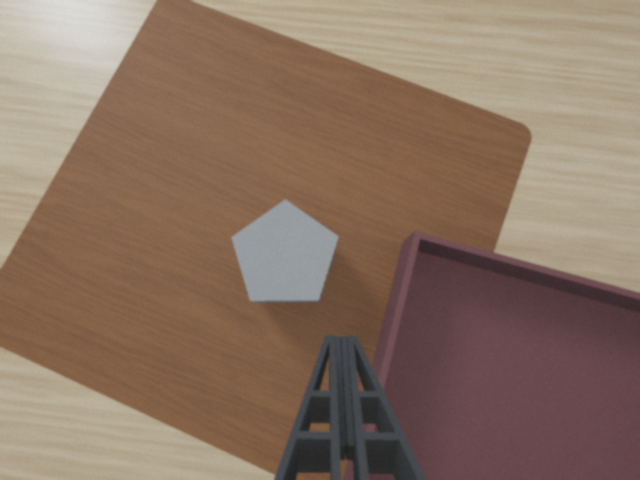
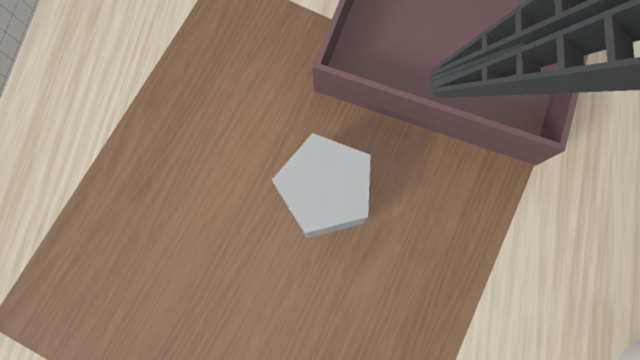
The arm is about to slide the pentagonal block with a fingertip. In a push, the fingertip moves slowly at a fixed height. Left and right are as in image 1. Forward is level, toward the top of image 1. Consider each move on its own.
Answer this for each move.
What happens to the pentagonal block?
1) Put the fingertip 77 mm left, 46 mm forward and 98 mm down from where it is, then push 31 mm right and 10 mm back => It slides, and turns counterclockwise by about 15° (seen from above).
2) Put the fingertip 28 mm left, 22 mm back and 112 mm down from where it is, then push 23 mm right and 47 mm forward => It slides, and turns counterclockwise by about 15° (seen from above).
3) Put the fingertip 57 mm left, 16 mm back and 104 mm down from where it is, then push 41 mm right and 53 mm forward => It slides, and turns counterclockwise by about 20° (seen from above).
